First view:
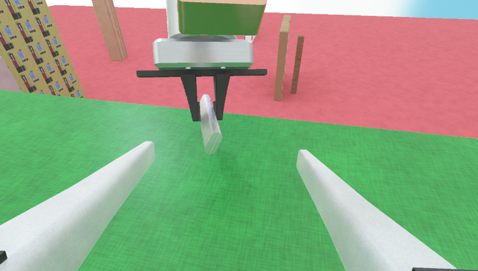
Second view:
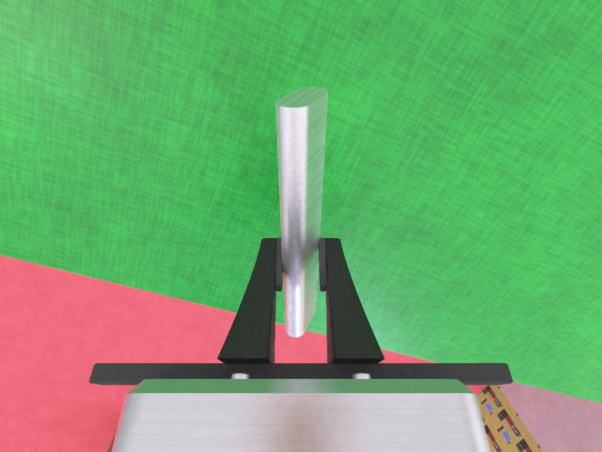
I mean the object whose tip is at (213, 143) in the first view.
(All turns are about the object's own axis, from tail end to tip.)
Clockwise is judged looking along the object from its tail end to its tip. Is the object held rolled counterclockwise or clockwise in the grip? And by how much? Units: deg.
25 degrees counterclockwise
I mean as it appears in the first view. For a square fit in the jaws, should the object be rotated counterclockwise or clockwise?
counterclockwise
